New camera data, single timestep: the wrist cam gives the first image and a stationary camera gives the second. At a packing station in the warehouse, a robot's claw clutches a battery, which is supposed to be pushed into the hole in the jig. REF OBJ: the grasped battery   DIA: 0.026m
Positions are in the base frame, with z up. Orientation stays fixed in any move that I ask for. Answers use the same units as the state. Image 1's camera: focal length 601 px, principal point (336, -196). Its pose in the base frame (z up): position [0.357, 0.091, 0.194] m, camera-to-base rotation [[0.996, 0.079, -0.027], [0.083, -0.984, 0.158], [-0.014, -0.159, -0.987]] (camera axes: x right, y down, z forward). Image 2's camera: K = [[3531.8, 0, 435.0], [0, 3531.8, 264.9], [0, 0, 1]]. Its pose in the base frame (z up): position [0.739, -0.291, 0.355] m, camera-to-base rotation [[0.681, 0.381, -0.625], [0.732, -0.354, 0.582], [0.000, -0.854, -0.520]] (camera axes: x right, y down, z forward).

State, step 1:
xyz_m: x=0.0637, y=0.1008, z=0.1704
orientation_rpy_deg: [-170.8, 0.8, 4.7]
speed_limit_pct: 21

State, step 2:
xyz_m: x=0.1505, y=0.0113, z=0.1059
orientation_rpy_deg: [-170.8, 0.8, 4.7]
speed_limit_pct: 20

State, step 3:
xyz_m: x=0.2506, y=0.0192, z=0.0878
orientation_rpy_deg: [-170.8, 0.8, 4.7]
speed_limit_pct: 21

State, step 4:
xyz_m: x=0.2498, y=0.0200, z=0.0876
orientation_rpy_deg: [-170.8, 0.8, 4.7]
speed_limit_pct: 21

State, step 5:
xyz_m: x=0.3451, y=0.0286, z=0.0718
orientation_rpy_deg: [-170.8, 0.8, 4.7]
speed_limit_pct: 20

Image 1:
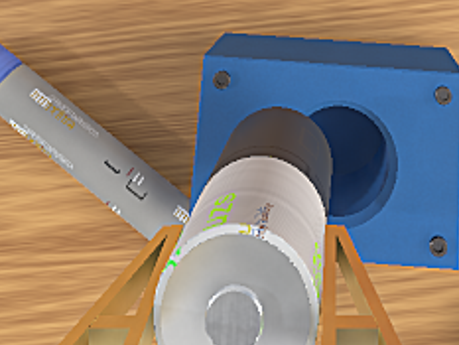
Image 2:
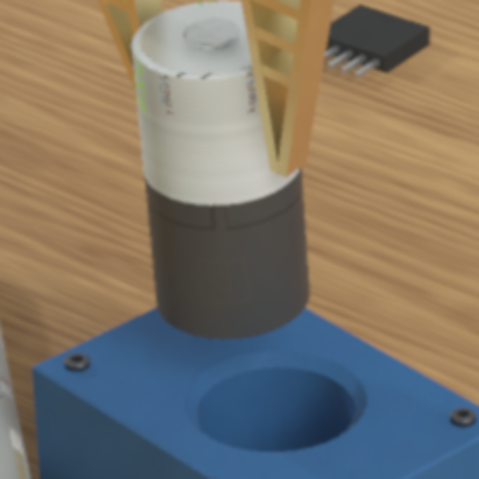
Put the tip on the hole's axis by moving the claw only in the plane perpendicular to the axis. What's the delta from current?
x=0.0146, y=-0.0035, z=0.0000
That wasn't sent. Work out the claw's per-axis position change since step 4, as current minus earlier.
x=0.0953, y=0.0086, z=-0.0158
